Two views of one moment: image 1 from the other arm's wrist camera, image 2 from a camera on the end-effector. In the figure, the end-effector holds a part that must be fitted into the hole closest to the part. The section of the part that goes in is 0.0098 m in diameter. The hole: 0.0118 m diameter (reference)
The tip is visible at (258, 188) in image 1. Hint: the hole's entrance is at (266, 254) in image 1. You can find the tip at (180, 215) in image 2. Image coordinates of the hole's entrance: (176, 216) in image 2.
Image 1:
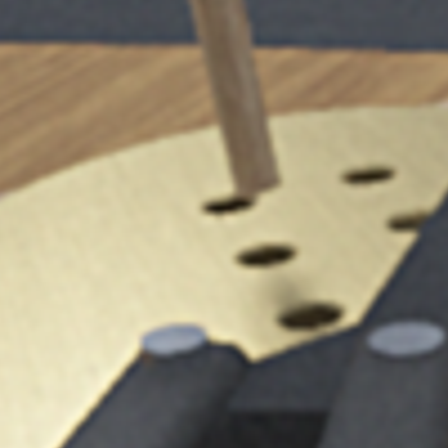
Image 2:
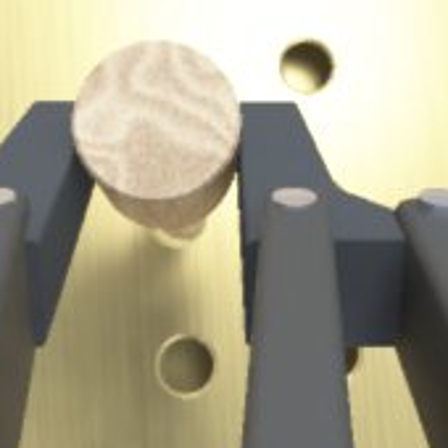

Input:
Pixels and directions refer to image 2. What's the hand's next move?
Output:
Swing the part's tail end 5° right and 4° down in the image, pivoting on its tip. Move the part 0.1 cm up in the image. Then push it straight in.
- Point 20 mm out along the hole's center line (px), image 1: (253, 161)
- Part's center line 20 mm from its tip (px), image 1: (236, 91)
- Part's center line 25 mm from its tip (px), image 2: (174, 194)
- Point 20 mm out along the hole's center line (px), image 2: (180, 208)
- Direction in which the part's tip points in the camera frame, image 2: [0.00, 0.22, 0.98]
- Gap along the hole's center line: 1.5 cm
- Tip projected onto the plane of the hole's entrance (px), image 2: (177, 220)
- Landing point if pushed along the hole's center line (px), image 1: (267, 256)

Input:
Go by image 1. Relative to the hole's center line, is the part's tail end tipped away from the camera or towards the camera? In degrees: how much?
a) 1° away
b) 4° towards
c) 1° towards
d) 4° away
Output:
d
